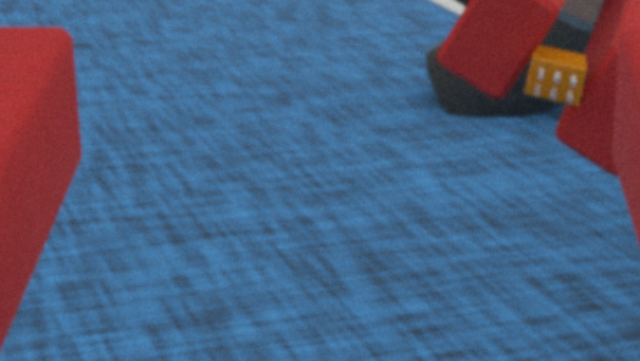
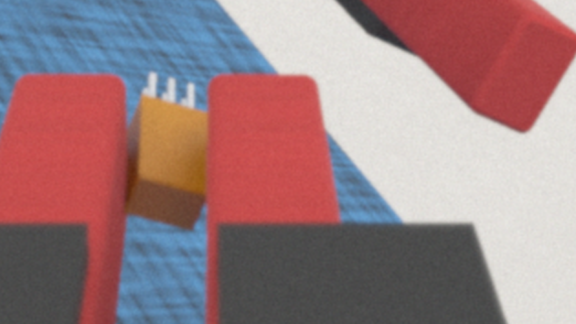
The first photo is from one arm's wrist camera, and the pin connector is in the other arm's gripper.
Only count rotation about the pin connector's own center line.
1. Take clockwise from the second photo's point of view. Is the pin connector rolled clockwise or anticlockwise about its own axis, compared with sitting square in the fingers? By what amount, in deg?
20° clockwise
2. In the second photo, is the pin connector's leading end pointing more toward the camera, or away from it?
away
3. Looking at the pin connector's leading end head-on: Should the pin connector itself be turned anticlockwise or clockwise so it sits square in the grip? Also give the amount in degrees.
20° clockwise
